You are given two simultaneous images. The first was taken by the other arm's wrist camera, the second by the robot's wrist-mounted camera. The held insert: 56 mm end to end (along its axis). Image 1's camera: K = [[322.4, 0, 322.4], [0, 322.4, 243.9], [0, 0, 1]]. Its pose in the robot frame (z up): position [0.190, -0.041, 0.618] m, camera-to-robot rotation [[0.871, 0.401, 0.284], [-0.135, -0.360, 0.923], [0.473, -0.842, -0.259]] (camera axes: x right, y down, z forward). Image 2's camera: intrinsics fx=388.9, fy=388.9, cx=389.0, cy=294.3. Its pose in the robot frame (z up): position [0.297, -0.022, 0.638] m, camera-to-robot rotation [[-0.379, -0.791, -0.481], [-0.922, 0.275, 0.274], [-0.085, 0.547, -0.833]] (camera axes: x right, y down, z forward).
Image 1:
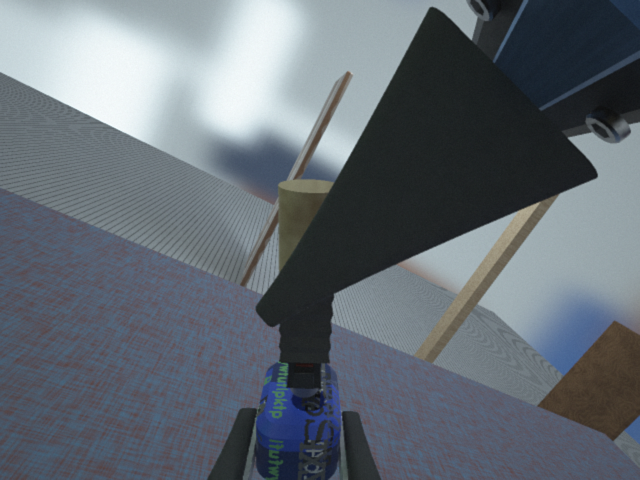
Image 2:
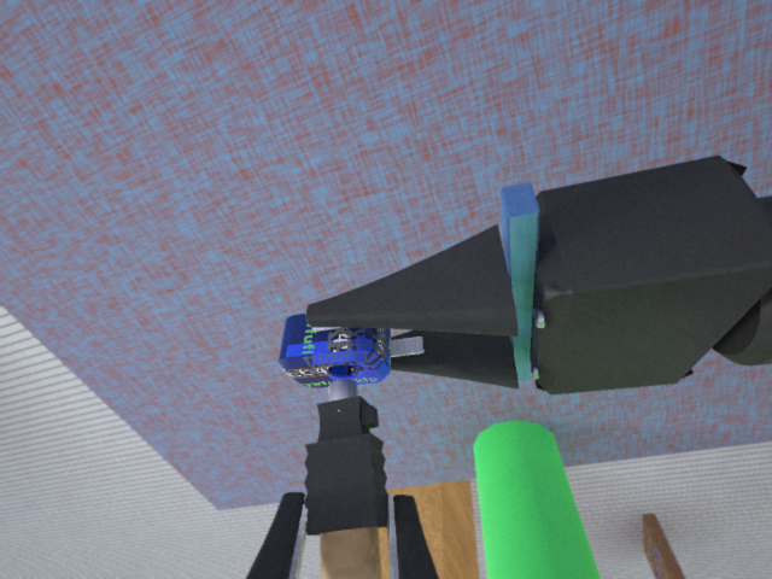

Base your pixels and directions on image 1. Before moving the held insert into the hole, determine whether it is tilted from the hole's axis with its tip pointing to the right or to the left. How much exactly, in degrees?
right, 1°
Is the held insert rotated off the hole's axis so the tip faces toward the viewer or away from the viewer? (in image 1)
away
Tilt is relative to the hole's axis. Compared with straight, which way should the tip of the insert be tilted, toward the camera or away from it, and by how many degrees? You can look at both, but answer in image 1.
Toward the camera, 7°
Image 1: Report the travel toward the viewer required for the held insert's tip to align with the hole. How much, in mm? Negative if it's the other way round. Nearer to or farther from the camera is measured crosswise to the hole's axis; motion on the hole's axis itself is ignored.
0.5
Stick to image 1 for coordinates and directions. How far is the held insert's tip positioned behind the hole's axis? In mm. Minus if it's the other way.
0.5
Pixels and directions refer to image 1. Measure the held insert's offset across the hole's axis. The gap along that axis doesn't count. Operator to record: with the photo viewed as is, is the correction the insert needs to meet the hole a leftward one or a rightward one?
Rightward
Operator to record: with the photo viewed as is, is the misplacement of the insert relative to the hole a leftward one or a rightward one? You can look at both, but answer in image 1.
Leftward
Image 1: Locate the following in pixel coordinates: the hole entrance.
[308, 397]
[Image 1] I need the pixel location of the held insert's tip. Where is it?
[304, 386]
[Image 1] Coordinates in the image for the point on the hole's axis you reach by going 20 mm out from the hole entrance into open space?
[312, 334]
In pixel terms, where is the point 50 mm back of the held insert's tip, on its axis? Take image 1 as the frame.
[310, 213]
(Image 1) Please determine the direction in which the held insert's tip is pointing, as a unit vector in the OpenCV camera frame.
[-0.05, 0.93, 0.37]
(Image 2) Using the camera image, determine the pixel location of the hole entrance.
[344, 371]
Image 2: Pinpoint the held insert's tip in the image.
[343, 384]
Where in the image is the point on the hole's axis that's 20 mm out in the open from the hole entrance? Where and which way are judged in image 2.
[338, 443]
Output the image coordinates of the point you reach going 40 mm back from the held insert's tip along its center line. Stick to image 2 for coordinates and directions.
[349, 548]
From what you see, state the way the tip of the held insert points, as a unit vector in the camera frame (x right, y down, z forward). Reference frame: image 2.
[-0.10, -0.83, 0.54]
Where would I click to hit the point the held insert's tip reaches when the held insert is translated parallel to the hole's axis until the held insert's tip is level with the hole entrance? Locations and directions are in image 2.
[344, 373]
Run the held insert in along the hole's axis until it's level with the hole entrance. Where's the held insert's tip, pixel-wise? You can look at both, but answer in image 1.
[303, 396]
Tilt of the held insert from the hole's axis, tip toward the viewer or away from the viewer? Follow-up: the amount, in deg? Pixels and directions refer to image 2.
away, 2°
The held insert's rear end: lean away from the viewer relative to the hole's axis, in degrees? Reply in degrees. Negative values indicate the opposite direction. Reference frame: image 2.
-2
